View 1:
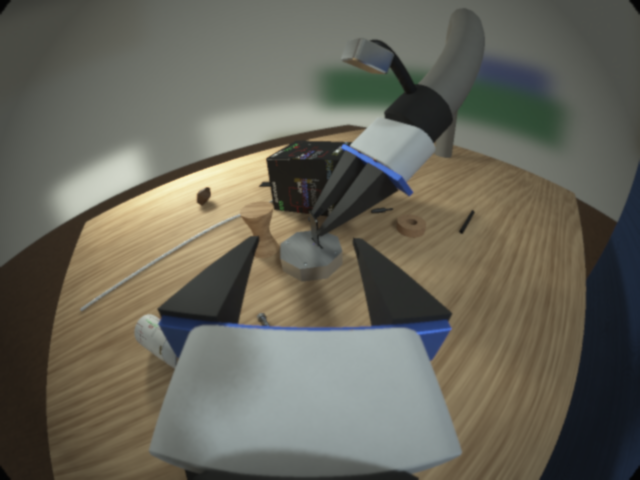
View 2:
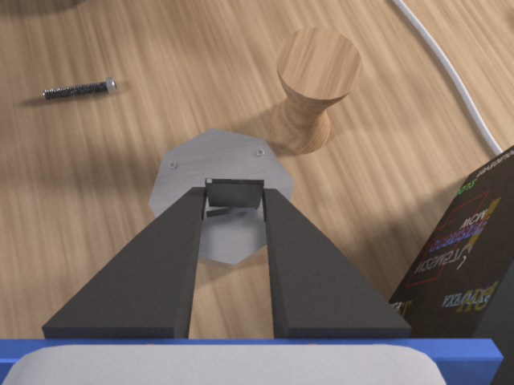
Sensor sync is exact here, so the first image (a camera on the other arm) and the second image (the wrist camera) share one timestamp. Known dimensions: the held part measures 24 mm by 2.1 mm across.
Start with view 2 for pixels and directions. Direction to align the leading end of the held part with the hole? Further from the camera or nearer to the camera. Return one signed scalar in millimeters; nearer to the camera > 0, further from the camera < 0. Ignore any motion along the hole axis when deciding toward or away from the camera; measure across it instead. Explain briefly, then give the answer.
View 2: lower end at [234, 205], hole at [231, 210]
View 1: lower end at [315, 240], hole at [317, 243]
Let g be the gap along the axis, d the offset away from view 2's camera, and s the offset to the right in view 2
s ≈ 1.1 mm
In view 2 it looks 2.3 mm out along the axis: 0.29 g + 0.96 d - 0.01 s = 2.3
In view 1 it looks 2.9 mm out along the axis: 0.8 g - 0.17 d + 0.57 s = 2.9
Solving: g = 3.2 mm, d = 1.5 mm
Answer: 1.5
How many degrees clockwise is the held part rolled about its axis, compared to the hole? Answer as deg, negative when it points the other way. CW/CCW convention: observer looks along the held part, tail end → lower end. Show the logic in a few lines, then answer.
Across its lower end, its midline runs from [209, 205] to [259, 206]
Matched to the hole, that would run from [209, 209] to [258, 201]
So it's rolled about 11° clockwise
Answer: 11
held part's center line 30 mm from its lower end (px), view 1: [313, 217]
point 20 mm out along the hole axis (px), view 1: [315, 228]
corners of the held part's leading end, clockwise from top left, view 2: [209, 202], [259, 203], [259, 208], [209, 207]
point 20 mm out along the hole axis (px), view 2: [231, 196]
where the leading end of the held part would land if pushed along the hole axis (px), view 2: [234, 207]
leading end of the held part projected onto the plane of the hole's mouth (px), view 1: [315, 242]
